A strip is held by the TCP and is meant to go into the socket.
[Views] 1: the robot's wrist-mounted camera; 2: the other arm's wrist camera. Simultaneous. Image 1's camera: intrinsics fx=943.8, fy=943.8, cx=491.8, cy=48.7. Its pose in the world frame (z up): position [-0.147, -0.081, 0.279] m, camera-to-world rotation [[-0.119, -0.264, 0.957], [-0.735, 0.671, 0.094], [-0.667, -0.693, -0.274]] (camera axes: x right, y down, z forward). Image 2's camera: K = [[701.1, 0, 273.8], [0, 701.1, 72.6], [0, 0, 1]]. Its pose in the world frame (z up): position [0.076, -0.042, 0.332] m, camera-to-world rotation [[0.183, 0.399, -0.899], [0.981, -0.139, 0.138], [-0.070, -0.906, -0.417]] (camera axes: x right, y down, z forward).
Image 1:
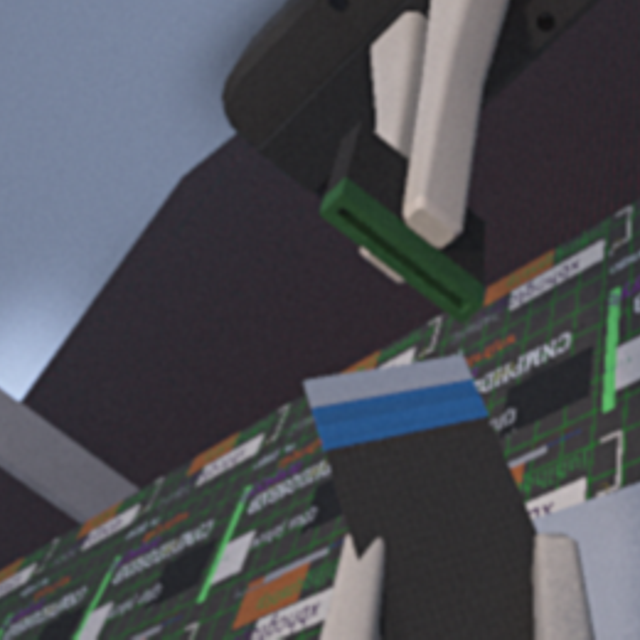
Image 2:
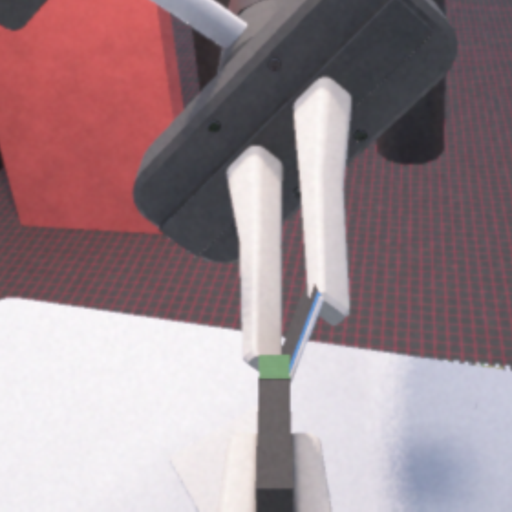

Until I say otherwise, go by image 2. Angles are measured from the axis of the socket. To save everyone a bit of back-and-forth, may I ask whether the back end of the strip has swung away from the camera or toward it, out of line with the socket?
Away
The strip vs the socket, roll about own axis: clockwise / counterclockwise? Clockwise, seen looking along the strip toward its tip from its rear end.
counterclockwise
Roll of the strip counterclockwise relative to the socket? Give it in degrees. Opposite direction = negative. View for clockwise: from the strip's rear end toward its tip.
22
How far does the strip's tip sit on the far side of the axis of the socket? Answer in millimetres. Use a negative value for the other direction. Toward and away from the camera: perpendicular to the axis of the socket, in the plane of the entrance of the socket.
3.6
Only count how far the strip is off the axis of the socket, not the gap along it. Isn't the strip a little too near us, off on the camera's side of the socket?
No
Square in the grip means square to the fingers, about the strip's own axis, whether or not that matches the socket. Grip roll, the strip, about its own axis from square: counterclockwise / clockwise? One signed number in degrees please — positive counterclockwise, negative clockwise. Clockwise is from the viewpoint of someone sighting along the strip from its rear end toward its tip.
-25
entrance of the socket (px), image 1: (403, 261)
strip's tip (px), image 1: (387, 368)
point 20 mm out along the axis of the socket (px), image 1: (390, 348)
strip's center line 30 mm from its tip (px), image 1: (465, 583)
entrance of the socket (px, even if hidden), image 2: (274, 419)
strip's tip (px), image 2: (299, 359)
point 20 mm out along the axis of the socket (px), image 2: (274, 336)
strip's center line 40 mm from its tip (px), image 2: (292, 322)
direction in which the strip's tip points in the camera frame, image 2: [0.01, -0.16, -0.99]
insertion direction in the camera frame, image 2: [0.00, 0.40, -0.92]
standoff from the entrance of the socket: 17.2 mm
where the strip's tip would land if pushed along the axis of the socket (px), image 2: (302, 433)
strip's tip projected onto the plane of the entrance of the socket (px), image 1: (398, 292)
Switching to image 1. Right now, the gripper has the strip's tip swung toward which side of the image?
Left
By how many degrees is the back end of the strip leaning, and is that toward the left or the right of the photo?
26°, toward the right.
